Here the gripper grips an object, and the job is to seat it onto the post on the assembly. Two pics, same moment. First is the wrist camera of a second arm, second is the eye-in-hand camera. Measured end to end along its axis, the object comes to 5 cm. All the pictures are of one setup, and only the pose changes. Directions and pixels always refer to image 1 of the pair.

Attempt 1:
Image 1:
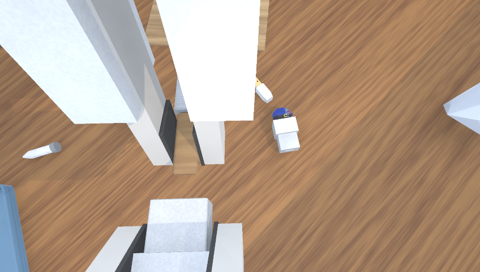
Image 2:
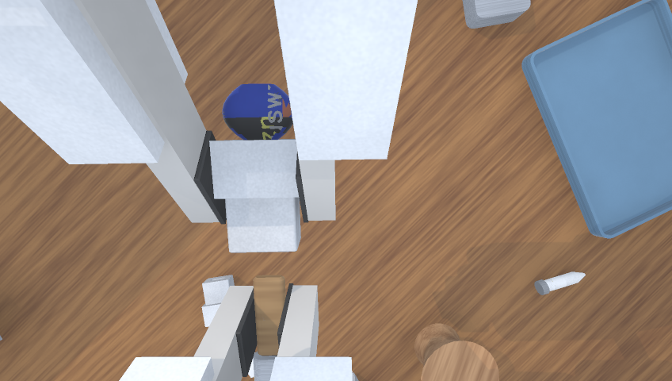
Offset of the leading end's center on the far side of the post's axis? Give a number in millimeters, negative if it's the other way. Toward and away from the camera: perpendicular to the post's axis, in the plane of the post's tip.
0
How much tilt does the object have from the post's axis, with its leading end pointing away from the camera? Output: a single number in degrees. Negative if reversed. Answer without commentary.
0.0
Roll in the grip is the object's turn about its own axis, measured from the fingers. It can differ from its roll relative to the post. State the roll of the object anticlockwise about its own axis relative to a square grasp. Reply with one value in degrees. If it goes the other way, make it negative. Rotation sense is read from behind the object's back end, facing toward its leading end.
0.0
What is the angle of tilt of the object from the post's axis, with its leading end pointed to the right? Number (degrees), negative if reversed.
0.0
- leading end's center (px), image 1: (183, 201)
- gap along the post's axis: 11 mm

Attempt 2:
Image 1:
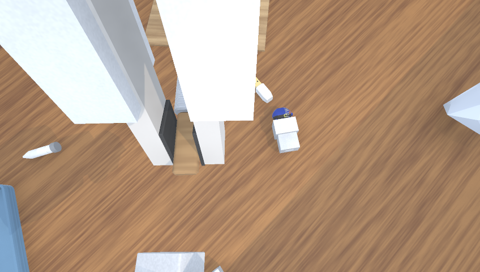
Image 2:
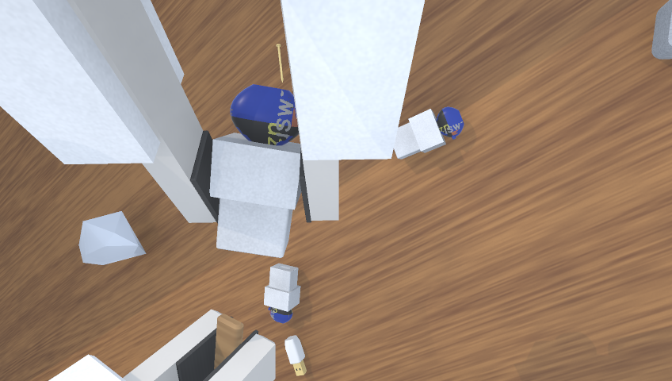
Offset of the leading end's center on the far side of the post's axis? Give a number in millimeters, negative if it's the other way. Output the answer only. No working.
5
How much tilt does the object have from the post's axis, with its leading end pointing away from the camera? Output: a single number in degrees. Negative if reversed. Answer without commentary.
-0.3
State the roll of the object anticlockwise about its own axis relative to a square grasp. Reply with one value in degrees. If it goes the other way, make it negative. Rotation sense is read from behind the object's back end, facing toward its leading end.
-0.5
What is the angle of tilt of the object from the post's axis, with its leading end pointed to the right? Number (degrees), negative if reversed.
0.8
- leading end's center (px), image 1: (171, 252)
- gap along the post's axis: 29 mm

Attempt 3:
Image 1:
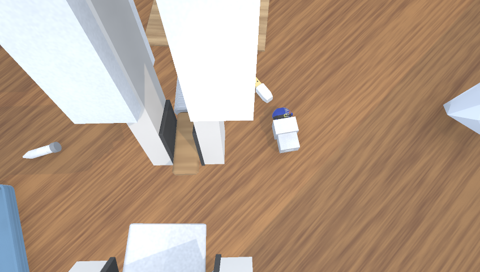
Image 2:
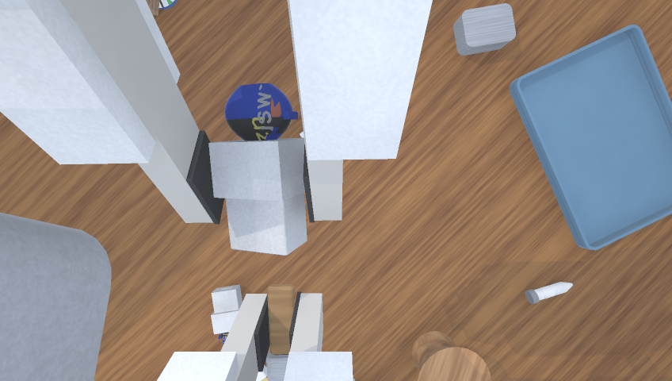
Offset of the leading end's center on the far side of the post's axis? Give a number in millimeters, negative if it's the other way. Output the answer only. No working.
-16
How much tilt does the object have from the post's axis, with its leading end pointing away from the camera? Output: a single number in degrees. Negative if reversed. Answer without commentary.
3.3
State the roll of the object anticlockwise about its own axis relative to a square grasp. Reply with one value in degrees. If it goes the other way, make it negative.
-22.6
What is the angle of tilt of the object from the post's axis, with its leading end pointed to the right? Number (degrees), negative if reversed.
-0.5
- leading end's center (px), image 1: (167, 226)
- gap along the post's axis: 21 mm

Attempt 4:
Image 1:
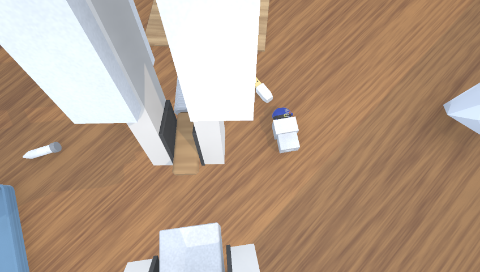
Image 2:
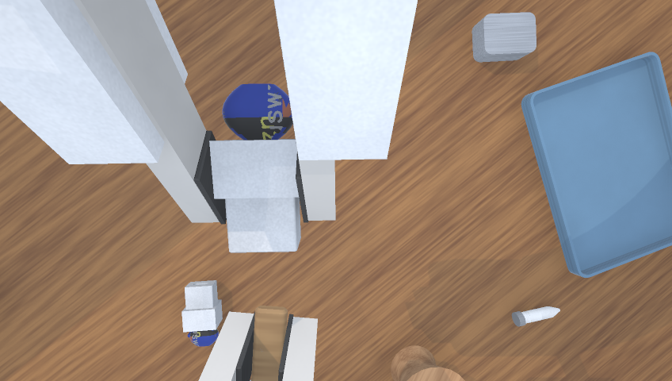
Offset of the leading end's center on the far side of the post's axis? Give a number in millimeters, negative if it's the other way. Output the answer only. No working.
2
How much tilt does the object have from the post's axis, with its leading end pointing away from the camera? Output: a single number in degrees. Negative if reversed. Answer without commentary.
1.5
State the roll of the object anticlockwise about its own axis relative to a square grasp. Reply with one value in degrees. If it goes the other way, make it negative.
0.0
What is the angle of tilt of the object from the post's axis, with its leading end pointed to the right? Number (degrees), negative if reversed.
-6.2
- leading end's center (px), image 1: (191, 227)
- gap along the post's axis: 20 mm

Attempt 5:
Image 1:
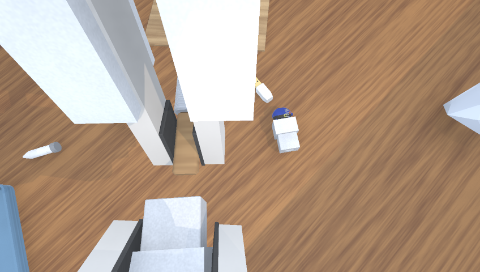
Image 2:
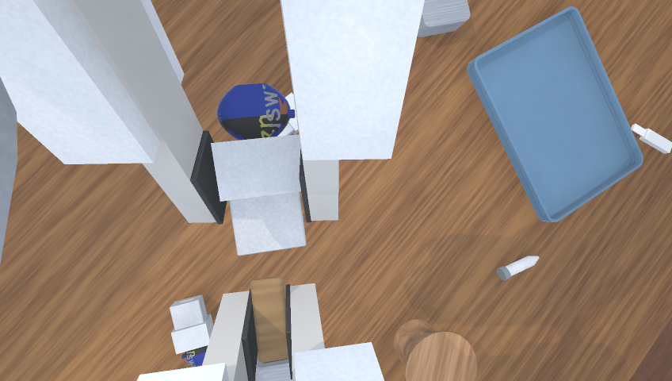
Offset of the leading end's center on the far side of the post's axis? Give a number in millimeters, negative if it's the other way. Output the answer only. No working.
3
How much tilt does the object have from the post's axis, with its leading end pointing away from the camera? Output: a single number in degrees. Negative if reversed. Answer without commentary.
0.6
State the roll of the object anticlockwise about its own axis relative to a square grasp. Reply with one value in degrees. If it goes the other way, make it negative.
9.3
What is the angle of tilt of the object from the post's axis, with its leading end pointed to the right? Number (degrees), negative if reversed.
-1.9
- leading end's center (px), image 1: (177, 200)
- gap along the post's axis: 10 mm
